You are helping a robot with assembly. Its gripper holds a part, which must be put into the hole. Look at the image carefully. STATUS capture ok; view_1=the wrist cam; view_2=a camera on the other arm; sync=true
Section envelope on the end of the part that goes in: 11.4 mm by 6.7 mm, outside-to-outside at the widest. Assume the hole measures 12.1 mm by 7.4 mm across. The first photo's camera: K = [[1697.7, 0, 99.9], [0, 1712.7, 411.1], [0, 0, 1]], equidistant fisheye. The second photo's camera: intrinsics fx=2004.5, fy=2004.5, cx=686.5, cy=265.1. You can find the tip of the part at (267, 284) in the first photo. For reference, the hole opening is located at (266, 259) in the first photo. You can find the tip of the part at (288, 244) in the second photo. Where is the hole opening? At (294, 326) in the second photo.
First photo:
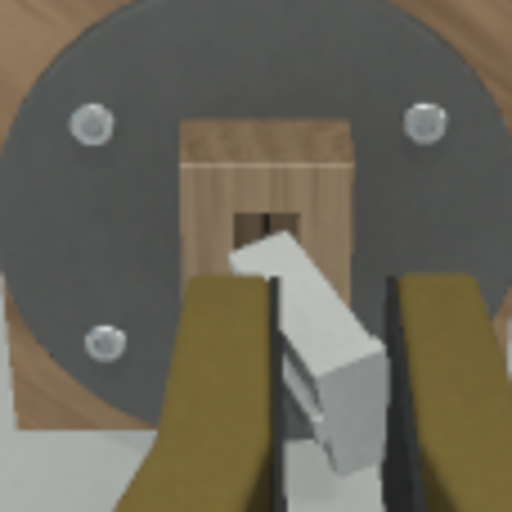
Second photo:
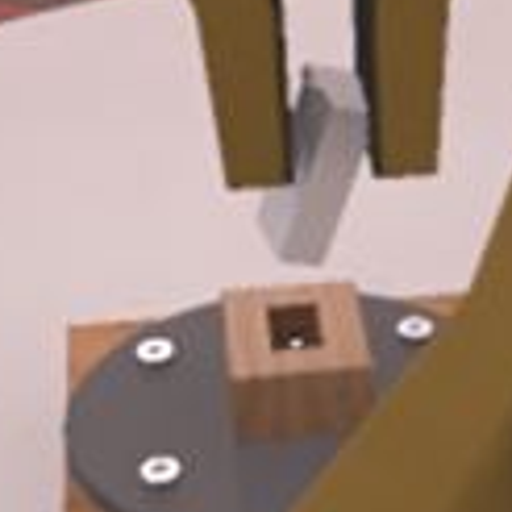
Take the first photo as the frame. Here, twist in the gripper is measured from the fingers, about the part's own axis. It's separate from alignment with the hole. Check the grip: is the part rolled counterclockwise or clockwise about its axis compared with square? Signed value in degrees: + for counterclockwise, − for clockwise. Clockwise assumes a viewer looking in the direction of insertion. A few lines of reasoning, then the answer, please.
Across its leading end, its midline runs from (238, 296) to (296, 272)
Square in the fingers, that would run from (237, 290) to (296, 278)
So it's rolled about 13° counterclockwise
Answer: 13

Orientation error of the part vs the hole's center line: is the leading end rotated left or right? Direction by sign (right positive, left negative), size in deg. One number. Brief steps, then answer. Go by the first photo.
Leading end at (267, 284)
20 mm back along its center line: (341, 387)
If it were straight, that would be at (271, 396)
The difference has a component of 70.9 px right
At about 10.35 px/mm, that's 70.9 / 10.35 = 6.9 mm
Its back end leans asin(6.9 / 20) = 20° that way, so its leading end points left
Answer: -20

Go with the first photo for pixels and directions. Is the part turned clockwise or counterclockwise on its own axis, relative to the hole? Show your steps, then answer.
Across its leading end, its midline runs from (238, 296) to (296, 272)
Matched to the hole, that would run from (237, 290) to (296, 278)
So it's rolled about 13° counterclockwise
Answer: Counterclockwise

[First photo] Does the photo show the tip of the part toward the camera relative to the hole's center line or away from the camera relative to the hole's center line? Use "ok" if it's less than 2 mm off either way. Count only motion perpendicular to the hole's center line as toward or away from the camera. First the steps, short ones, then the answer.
The first photo: leading end at (267, 284), hole at (266, 259)
The second photo: leading end at (288, 244), hole at (294, 326)
Let g be the gap along the axis, d the offset away from the first photo's camera, and s the offset to the right in the first photo
s ≈ 0.0 mm
In the first photo it looks 2.7 mm out along the axis: 0.52 g + 0.85 d = 2.7
In the second photo it looks 11.5 mm out along the axis: 0.85 g - 0.53 d + 0.05 s = 11.5
Solving: g = 11.2 mm, d = -3.7 mm
Answer: Toward
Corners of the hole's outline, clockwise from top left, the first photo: (233, 212), (299, 212), (298, 304), (234, 304)
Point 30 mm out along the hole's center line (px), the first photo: (271, 420)
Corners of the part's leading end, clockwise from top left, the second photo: (254, 220), (298, 226), (322, 268), (277, 263)
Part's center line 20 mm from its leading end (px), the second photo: (332, 119)
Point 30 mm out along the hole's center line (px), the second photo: (284, 135)
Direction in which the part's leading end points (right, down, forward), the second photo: [-0.38, 0.84, 0.38]
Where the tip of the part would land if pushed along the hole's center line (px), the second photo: (291, 312)
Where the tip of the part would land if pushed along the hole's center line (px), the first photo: (265, 230)

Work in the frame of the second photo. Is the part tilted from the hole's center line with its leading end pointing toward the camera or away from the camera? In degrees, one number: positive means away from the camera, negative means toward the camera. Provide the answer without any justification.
-2

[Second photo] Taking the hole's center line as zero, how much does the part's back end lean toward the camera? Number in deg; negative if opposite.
-2

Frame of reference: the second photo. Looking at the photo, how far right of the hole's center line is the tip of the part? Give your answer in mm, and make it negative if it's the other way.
-0.3

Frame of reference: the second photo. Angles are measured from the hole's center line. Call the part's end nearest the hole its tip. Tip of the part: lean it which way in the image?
Right

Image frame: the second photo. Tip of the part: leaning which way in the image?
Left
